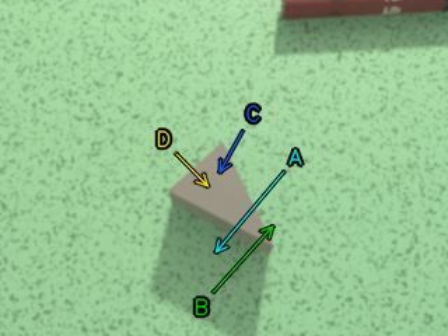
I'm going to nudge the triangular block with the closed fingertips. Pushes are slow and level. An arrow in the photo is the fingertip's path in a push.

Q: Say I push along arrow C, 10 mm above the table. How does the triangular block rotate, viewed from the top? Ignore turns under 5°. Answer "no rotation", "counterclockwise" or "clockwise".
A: counterclockwise
